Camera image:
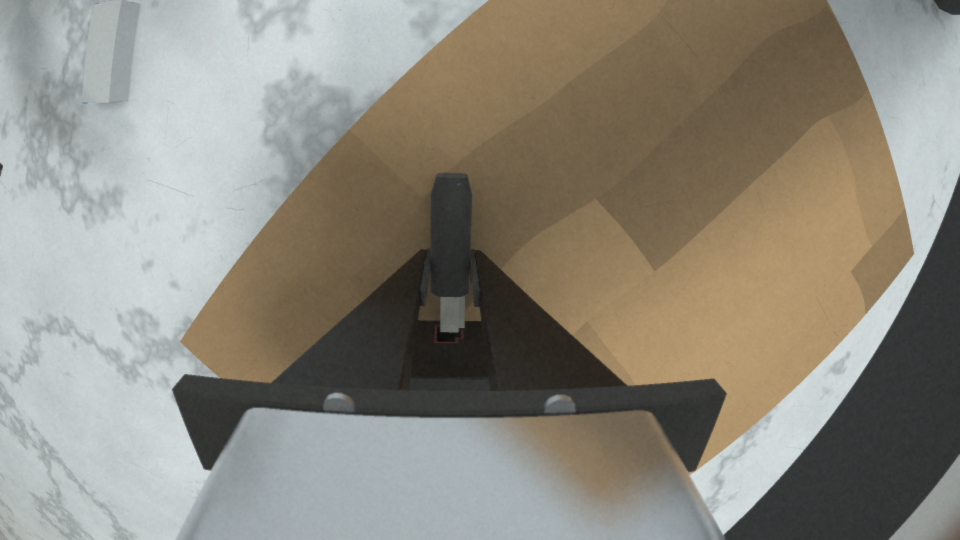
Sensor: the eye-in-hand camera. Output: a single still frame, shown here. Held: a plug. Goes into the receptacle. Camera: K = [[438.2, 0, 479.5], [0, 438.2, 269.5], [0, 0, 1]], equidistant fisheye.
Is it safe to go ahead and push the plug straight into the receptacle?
Not yet. Move the plug 1 mm left and 3 mm to the near side. Then push it straight in.
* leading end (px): (449, 325)
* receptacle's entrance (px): (446, 334)
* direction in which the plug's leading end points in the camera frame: [-0.04, 0.94, 0.35]
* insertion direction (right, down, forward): [-0.04, 0.94, 0.35]
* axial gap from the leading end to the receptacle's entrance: 2 mm
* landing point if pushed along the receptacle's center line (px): (449, 330)
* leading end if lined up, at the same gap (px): (446, 329)
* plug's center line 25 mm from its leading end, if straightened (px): (450, 263)
